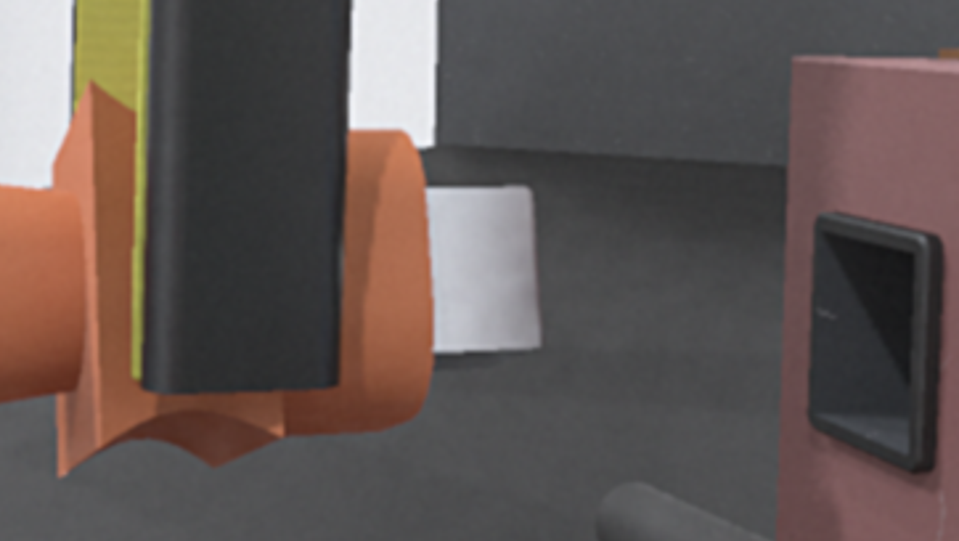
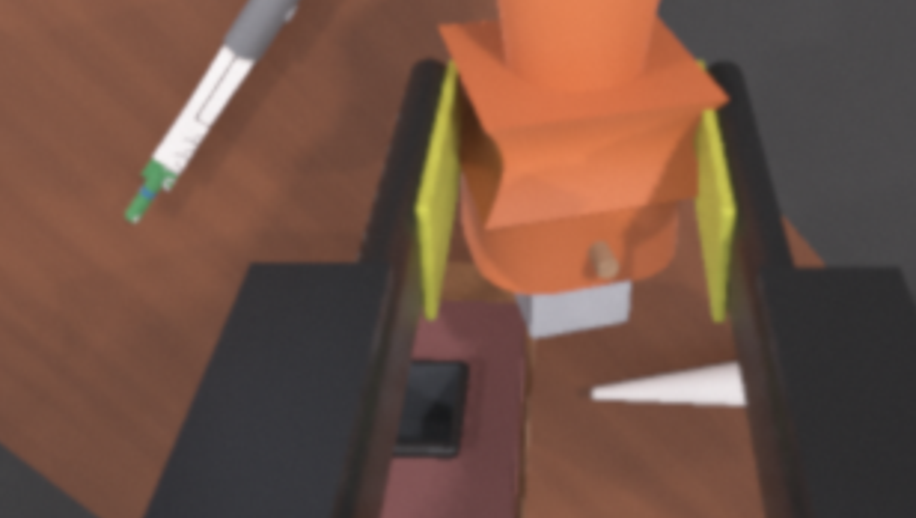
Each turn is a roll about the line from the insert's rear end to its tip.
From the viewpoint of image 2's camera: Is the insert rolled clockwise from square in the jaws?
No
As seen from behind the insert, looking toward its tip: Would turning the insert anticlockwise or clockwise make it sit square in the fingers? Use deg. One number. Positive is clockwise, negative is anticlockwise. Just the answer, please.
+18
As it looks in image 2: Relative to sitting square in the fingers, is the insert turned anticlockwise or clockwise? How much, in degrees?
Anticlockwise, 18 deg
